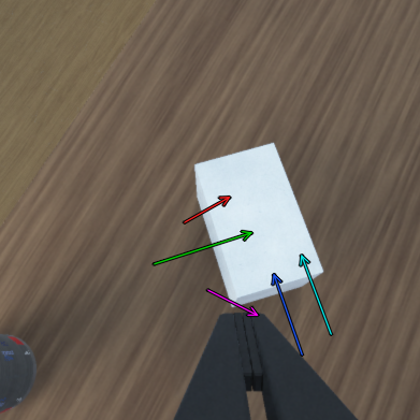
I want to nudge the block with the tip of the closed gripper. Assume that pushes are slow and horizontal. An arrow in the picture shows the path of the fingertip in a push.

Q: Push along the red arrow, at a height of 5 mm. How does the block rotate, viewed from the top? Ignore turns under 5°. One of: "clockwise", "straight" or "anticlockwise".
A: clockwise
